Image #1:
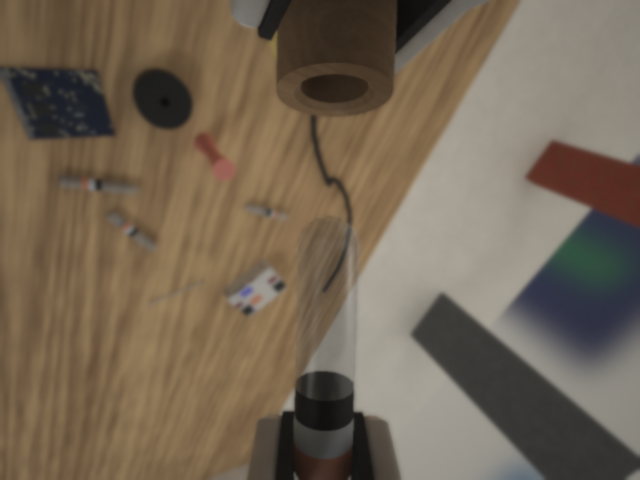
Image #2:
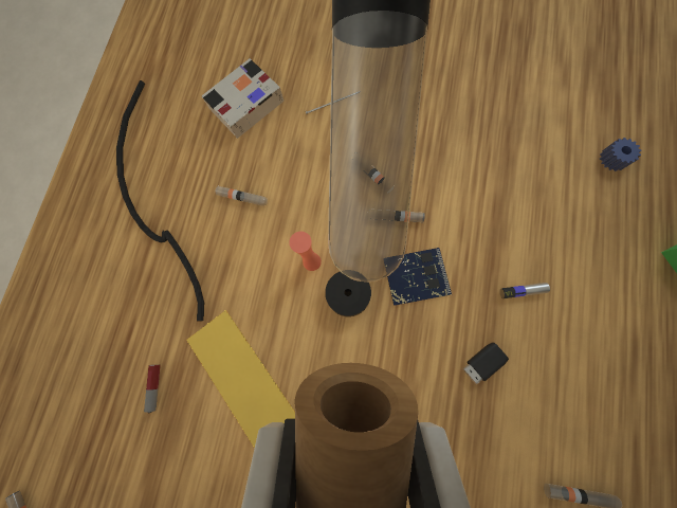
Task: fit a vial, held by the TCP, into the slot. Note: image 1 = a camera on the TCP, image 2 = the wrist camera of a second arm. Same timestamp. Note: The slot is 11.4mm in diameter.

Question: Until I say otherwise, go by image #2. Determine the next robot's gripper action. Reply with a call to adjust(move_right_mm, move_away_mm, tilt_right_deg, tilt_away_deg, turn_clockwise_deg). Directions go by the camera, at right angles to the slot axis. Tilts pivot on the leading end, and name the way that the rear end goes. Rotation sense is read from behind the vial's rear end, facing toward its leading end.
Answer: adjust(-0.3, 0.0, 0, 0, 0)
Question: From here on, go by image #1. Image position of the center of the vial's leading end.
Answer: (329, 216)
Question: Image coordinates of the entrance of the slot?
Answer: (334, 95)
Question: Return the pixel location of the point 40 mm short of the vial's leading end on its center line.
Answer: (323, 438)
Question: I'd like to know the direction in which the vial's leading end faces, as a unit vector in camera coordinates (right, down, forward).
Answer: [0.02, -1.00, -0.06]
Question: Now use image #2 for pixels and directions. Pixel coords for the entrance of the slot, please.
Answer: (355, 398)
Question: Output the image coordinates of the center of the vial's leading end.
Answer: (364, 279)
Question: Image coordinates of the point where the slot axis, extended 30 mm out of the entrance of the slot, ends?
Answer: (366, 211)
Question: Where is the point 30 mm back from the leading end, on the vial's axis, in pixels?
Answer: (379, 30)
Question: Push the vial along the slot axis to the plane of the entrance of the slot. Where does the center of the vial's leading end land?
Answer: (357, 398)
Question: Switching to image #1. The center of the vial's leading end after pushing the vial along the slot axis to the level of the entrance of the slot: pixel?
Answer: (332, 94)
